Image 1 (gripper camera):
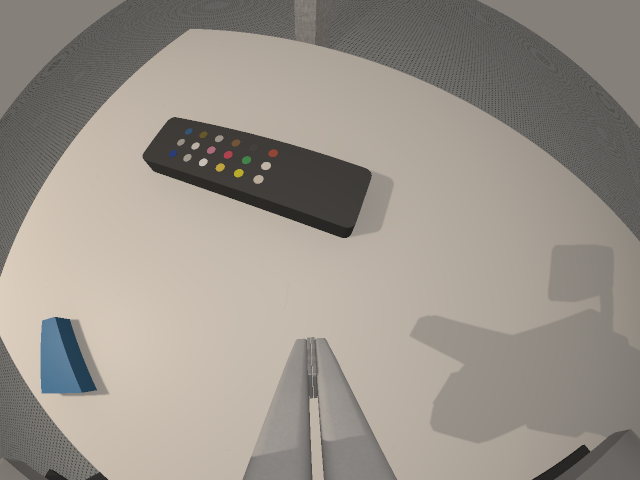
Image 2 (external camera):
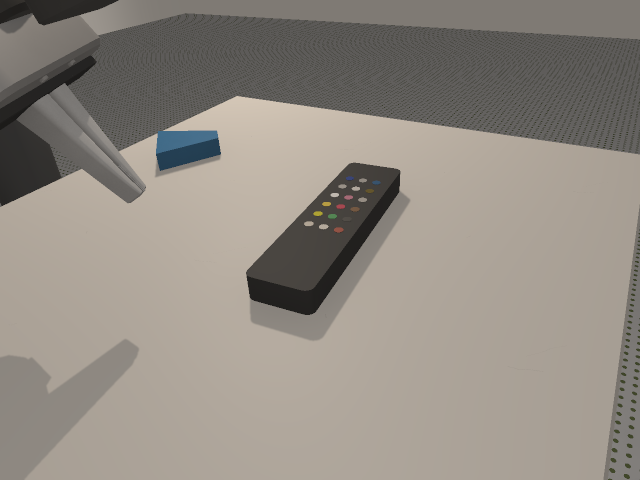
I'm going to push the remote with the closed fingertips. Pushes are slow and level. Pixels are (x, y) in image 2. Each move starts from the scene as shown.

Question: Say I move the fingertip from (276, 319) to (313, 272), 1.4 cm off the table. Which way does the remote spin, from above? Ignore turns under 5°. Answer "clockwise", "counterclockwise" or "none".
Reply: none

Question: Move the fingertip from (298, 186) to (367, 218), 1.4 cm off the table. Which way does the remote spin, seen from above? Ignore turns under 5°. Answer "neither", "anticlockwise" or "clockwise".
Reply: clockwise

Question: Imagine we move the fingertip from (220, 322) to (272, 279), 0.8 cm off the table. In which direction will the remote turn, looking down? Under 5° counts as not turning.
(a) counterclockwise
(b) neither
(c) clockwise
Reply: b

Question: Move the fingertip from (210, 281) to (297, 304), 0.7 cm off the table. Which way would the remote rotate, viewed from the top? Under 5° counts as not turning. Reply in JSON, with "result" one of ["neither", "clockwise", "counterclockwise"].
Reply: {"result": "counterclockwise"}

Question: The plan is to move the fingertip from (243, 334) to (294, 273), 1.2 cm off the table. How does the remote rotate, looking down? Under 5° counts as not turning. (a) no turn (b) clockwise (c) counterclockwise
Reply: a

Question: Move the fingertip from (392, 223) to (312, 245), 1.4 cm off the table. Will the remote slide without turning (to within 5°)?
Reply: No.

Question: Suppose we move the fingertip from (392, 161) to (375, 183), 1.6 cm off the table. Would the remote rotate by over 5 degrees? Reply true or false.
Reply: false

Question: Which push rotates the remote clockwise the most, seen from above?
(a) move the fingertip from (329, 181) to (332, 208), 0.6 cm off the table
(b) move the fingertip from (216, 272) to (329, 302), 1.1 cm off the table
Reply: (a)
